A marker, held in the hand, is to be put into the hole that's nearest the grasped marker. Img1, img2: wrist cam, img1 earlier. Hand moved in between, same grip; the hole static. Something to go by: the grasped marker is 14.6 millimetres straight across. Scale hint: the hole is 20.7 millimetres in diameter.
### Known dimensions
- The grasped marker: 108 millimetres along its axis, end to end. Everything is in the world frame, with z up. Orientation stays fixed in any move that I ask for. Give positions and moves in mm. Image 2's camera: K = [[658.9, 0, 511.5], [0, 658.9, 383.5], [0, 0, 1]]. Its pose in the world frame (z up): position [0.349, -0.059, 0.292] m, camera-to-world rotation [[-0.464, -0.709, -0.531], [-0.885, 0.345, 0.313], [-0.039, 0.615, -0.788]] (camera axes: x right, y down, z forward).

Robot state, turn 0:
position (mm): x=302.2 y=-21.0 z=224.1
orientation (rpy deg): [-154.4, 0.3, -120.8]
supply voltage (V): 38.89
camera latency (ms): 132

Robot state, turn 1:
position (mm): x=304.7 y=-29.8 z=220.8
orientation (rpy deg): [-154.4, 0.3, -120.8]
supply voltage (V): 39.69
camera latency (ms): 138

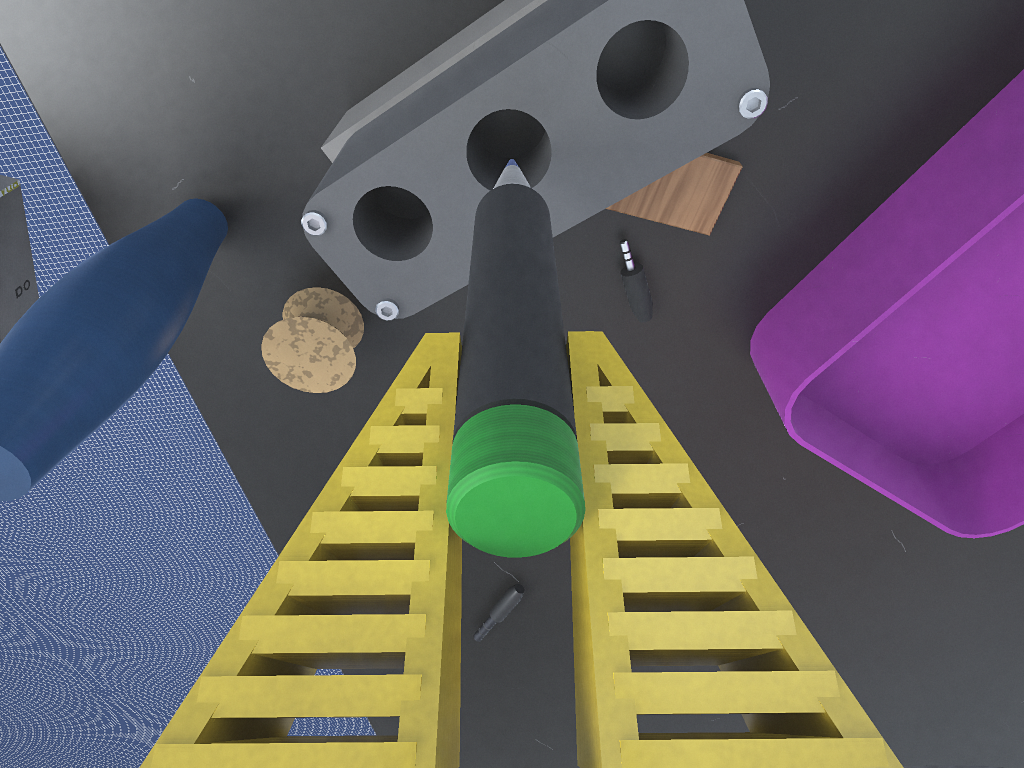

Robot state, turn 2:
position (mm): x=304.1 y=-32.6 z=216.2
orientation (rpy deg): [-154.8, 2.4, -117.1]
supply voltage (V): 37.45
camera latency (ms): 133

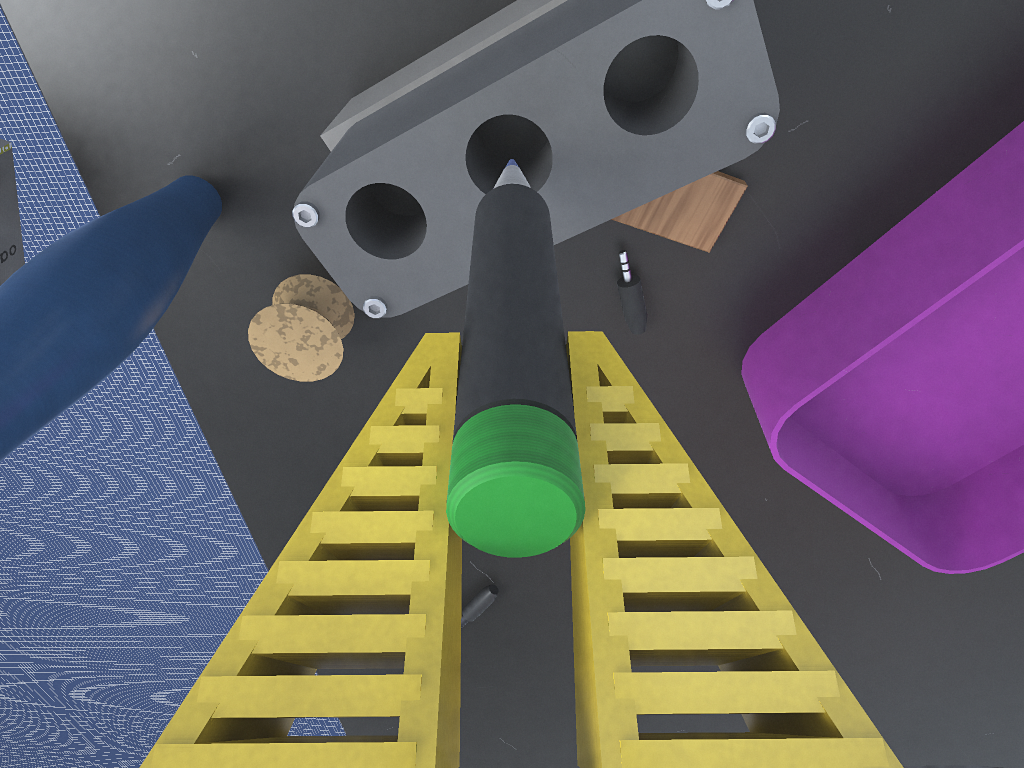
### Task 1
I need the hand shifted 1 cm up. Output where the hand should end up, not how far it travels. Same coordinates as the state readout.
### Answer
x=304.1 y=-32.6 z=226.2
